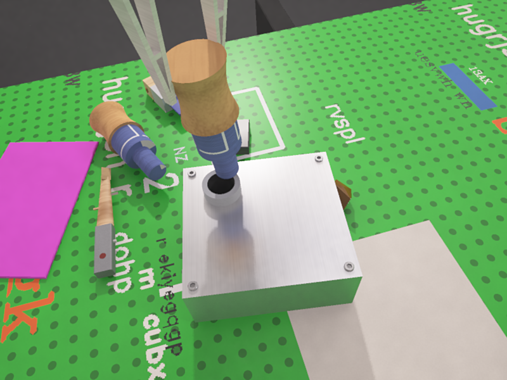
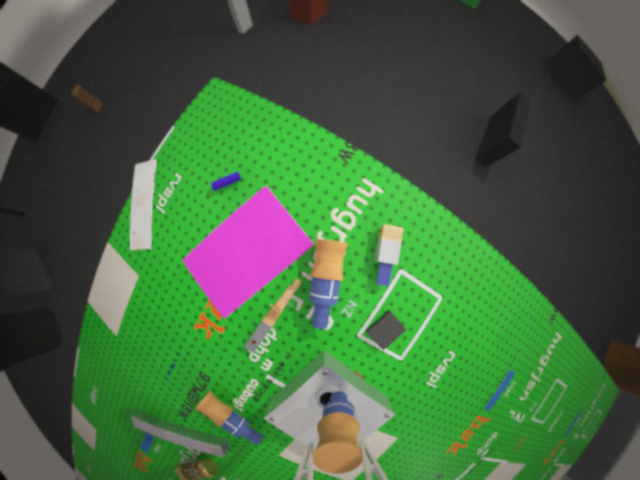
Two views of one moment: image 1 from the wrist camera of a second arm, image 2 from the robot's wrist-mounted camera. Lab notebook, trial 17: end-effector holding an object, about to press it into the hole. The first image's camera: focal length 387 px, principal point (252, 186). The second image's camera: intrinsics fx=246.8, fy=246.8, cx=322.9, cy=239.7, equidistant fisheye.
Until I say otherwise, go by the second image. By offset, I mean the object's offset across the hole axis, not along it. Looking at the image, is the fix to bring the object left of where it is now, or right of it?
The fix is to bring it left.
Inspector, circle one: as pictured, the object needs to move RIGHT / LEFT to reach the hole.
Left
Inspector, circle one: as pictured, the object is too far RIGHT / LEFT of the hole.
Right
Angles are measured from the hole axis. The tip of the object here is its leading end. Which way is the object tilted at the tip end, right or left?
Right
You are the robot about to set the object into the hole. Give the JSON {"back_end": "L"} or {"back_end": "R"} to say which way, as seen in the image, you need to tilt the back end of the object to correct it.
{"back_end": "R"}
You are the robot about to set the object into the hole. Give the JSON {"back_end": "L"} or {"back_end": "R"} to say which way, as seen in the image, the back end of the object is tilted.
{"back_end": "L"}
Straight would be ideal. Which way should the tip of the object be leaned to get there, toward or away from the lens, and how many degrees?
Toward the lens, 2.3°
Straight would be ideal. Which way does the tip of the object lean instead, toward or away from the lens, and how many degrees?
Away from the lens, 2.3°
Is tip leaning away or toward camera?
away
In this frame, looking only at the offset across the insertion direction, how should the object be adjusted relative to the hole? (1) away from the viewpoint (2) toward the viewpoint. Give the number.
1
